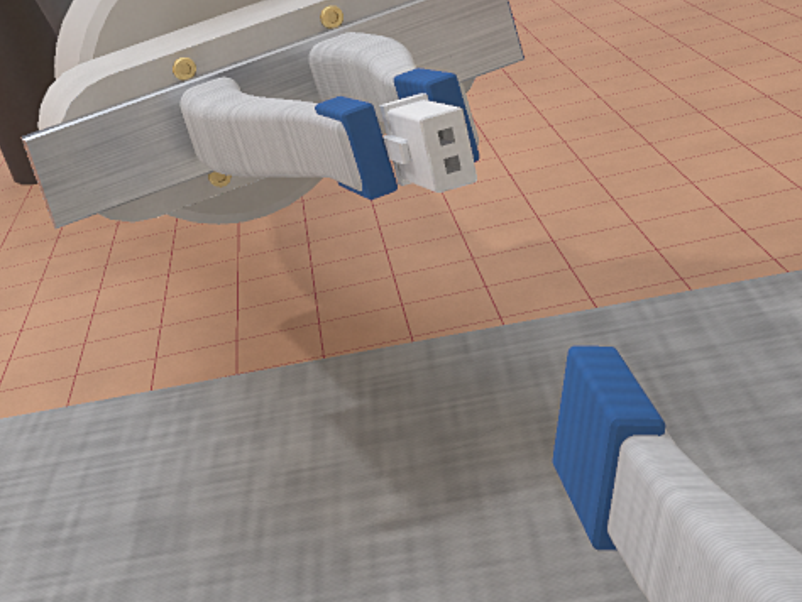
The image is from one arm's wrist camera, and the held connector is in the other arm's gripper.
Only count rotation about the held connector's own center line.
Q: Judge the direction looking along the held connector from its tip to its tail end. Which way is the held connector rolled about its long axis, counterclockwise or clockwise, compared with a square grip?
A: clockwise
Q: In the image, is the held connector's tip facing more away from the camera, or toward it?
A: toward
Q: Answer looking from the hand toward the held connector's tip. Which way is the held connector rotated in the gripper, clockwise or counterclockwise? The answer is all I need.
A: counterclockwise
